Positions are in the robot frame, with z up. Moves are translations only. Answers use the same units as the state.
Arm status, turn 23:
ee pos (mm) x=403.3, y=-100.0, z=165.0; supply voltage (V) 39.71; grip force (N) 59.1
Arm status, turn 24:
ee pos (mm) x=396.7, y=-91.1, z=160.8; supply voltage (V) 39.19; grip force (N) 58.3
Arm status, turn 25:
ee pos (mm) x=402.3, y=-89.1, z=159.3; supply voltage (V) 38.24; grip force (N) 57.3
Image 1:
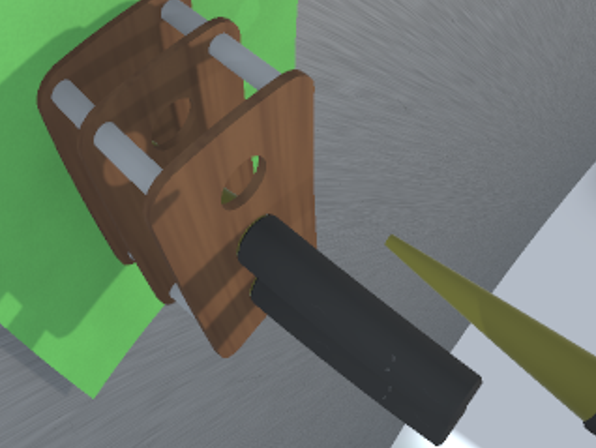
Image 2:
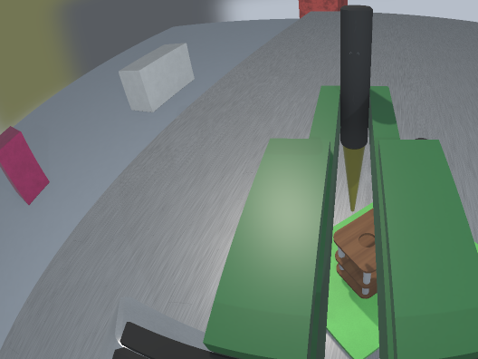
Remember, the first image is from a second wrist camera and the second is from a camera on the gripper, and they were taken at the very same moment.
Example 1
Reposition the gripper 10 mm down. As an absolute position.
x=402.3, y=-89.1, z=149.3
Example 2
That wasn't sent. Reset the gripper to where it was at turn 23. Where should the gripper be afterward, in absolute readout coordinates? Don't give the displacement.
x=403.3, y=-100.0, z=165.0
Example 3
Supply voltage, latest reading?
38.24 V
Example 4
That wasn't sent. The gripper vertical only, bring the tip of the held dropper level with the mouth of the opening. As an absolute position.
x=402.3, y=-89.1, z=124.4
